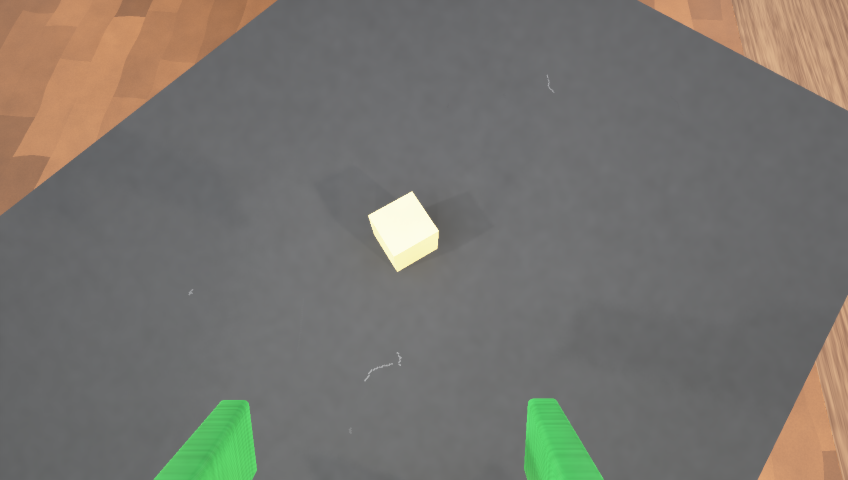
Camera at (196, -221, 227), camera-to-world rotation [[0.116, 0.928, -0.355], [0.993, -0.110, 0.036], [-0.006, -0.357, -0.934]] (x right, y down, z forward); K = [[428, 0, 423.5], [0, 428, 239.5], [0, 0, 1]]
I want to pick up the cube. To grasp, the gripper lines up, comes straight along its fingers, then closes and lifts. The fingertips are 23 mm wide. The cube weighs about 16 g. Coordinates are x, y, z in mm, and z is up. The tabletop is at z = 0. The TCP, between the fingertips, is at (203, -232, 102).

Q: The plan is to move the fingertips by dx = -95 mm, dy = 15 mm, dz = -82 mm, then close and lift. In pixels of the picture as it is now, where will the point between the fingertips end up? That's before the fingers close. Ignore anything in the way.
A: (414, 224)

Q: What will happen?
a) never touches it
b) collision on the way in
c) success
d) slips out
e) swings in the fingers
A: c
